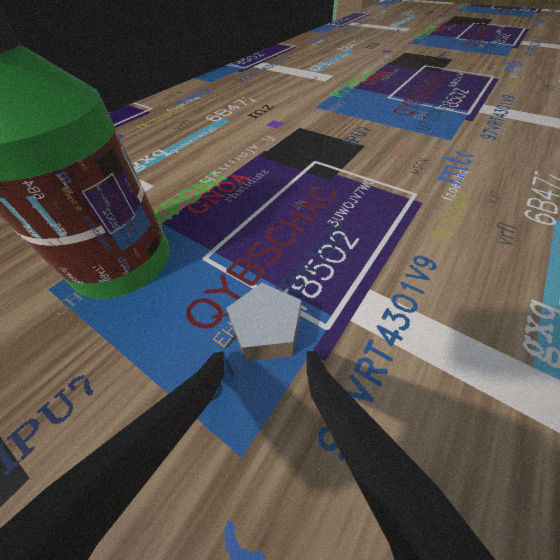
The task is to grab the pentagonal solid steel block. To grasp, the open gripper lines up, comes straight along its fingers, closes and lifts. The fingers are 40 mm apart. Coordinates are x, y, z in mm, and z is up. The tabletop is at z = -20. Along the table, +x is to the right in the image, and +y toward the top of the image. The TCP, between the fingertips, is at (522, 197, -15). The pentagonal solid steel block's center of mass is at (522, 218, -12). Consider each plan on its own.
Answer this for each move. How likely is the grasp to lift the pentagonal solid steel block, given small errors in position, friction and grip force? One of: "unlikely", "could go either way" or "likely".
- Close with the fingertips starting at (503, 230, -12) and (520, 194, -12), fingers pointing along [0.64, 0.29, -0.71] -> likely
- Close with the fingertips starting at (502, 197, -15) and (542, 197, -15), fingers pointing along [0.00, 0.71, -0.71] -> could go either way
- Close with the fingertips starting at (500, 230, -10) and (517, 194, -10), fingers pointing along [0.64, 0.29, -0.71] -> likely
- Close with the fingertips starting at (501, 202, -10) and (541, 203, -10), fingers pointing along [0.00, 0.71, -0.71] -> likely
